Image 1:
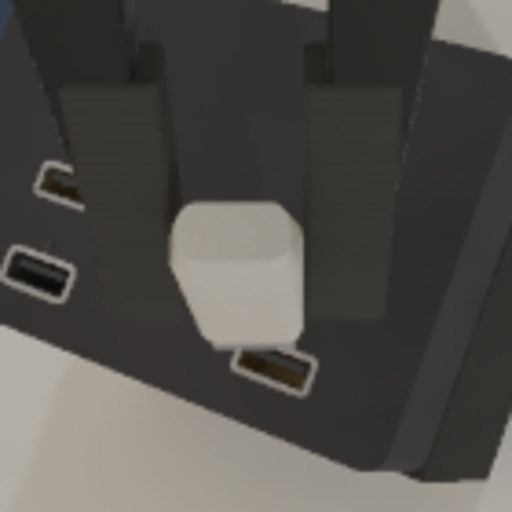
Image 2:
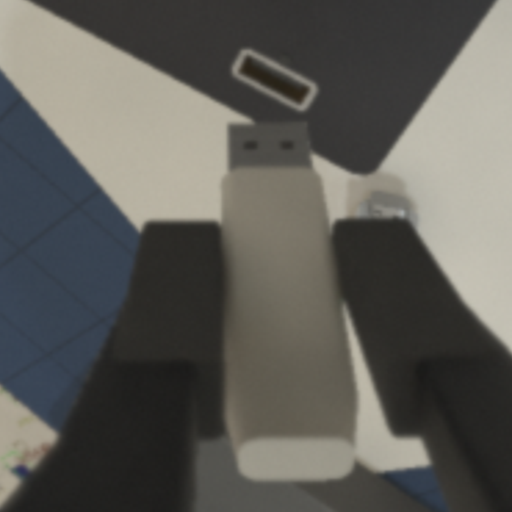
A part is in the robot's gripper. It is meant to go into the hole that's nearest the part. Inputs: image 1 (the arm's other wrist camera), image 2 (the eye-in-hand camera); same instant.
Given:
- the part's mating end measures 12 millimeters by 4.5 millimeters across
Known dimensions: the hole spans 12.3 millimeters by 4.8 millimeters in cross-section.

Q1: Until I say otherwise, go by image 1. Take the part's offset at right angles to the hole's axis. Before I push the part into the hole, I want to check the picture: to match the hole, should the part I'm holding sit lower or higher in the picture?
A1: lower
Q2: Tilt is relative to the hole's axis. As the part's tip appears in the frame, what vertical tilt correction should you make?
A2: Tip tilted up
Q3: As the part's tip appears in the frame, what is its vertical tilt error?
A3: Tip tilted down
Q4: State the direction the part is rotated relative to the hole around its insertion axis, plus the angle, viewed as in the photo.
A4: counterclockwise, 22°
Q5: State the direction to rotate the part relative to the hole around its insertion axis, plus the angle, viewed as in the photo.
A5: clockwise, 22°
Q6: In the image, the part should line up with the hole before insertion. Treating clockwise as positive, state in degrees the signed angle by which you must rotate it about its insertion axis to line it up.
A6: +22°
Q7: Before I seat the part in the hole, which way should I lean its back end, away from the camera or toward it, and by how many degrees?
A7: Away from the camera, by 17 degrees.
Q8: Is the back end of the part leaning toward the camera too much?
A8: Yes
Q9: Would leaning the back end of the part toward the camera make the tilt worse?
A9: Yes
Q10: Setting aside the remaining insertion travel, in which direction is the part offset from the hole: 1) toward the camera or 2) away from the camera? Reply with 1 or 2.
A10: 1
